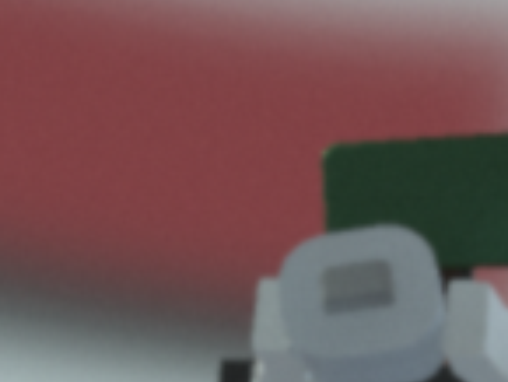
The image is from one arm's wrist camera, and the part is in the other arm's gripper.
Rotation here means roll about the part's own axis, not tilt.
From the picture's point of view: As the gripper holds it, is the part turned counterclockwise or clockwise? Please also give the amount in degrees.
counterclockwise, 12°
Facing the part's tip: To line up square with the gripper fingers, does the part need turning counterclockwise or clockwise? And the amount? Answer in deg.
clockwise, 12°
